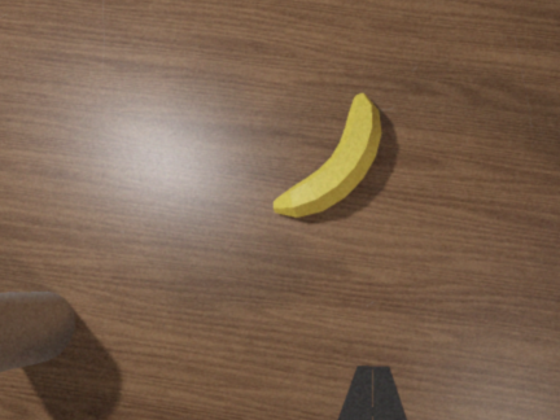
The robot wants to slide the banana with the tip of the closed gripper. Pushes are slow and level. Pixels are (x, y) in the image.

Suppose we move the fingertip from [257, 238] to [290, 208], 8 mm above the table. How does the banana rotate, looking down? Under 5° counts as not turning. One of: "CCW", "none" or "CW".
none
